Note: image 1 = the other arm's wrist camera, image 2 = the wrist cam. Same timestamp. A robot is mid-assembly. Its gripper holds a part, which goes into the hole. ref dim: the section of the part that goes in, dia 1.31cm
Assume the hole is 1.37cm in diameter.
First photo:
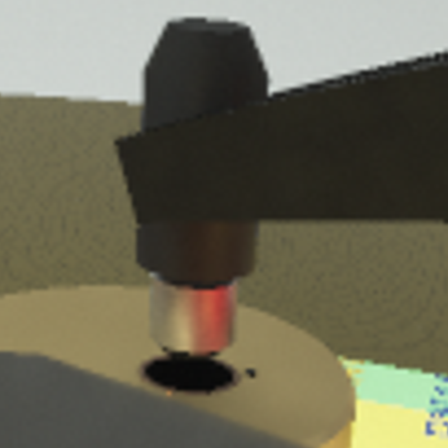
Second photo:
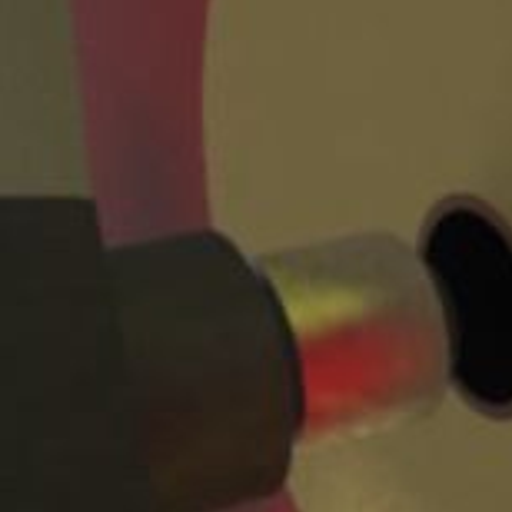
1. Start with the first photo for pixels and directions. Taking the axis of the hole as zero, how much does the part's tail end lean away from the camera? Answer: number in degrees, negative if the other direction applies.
0
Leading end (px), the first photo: [190, 348]
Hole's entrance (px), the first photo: [189, 373]
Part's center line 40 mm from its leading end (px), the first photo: [205, 92]
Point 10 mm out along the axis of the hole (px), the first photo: [193, 313]
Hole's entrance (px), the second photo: [476, 306]
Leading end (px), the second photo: [421, 319]
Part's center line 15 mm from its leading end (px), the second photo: [216, 366]
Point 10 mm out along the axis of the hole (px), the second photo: [345, 337]
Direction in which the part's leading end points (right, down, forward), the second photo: [0.94, -0.19, 0.29]
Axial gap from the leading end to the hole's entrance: 4 mm
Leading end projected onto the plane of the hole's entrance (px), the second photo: [476, 306]
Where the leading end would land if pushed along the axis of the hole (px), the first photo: [189, 373]
